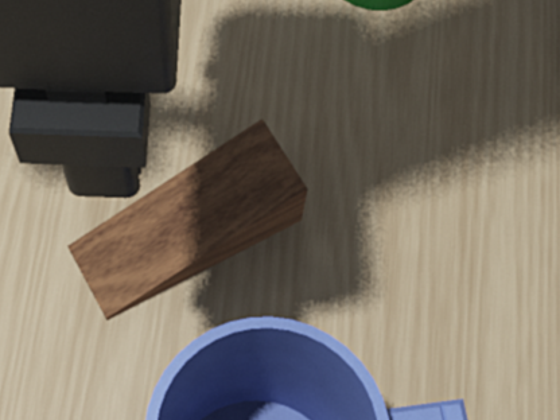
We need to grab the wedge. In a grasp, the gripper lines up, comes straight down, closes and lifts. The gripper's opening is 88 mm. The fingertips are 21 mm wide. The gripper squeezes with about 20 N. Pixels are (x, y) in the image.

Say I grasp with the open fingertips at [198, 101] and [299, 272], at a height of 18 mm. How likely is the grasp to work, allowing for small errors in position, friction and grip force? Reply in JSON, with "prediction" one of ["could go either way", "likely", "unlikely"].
{"prediction": "likely"}
